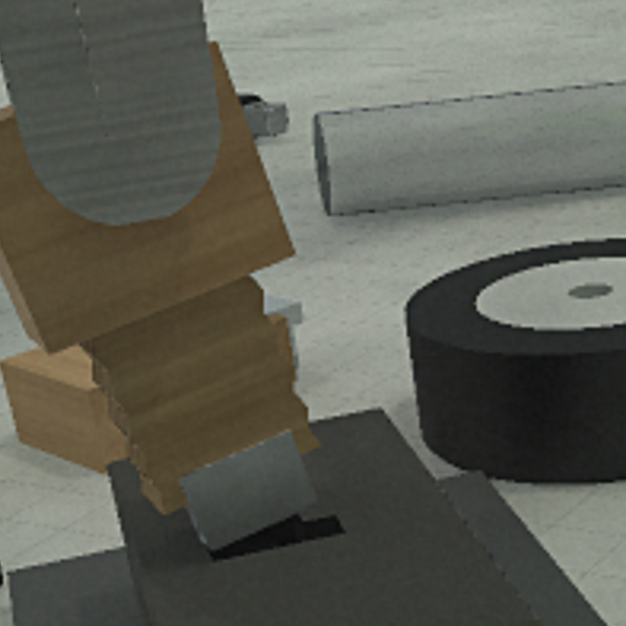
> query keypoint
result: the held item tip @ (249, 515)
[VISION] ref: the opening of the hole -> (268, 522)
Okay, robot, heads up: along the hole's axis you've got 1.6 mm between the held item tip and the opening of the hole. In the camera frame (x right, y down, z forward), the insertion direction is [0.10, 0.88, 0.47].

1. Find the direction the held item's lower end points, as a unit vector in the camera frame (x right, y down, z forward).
[0.29, 0.86, 0.43]

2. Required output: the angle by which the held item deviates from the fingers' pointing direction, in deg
11.6

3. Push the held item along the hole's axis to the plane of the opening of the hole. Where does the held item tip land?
(252, 528)

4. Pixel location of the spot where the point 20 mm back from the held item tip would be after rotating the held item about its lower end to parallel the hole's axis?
(215, 337)

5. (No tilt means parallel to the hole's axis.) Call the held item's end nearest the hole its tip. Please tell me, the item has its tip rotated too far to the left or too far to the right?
Too far to the right.

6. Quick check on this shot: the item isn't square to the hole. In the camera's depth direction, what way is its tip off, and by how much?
Toward the camera, 4.3°

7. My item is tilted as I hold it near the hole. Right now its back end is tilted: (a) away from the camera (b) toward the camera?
a

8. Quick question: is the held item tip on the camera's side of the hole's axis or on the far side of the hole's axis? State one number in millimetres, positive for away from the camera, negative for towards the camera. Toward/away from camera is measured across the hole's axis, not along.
-0.8

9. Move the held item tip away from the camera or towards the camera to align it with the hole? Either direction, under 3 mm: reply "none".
none
